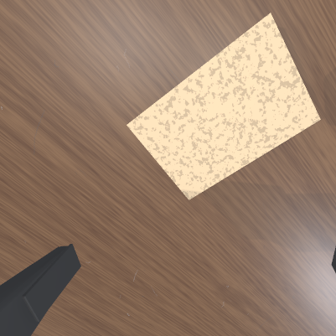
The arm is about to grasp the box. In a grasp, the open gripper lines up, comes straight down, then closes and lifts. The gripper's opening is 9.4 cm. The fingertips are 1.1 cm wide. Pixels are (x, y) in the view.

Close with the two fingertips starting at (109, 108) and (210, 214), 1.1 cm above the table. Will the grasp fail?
Yes.
